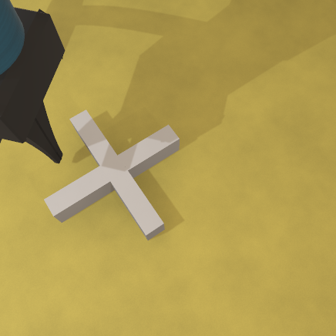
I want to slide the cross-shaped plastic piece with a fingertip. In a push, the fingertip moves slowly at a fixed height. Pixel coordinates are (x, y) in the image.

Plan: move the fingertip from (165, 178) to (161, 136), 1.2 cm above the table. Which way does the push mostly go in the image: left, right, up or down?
up

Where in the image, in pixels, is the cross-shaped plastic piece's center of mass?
(116, 172)

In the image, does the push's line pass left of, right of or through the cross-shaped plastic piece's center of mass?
Right of it

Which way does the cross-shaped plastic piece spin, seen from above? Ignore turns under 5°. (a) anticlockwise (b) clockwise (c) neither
a
